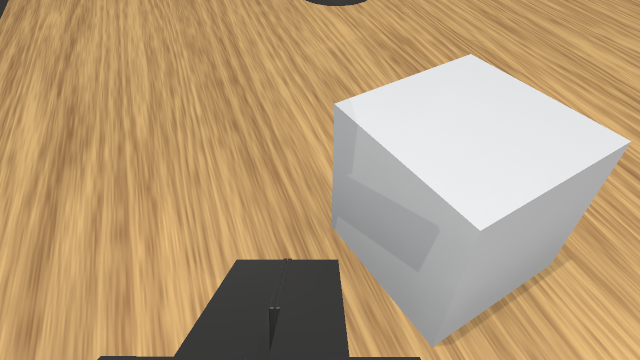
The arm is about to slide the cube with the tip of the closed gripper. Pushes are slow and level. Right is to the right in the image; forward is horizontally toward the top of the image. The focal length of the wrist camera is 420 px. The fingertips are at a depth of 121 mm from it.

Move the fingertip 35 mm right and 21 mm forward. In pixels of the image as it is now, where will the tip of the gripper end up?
(398, 238)

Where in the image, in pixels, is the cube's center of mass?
(452, 191)

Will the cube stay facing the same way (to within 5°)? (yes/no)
yes
